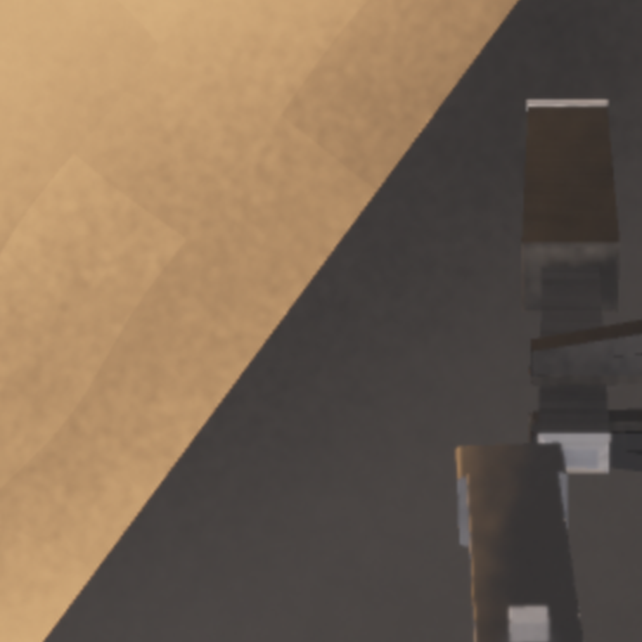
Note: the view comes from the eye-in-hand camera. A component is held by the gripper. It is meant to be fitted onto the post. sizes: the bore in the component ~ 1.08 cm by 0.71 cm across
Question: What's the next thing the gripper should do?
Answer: Tilt the component's back end 4° left, pivoting on its leading end. Move the component 8.8 mm right. Then slide it straight on.
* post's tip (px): (573,458)
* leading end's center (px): (510,477)
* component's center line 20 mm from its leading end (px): (518,559)
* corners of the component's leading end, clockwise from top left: (455,445), (562,440), (563,508), (458,512)
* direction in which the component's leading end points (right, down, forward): [-0.06, -0.46, 0.88]
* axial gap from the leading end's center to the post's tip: 6.0 mm
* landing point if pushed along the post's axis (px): (511,455)
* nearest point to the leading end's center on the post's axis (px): (574,480)
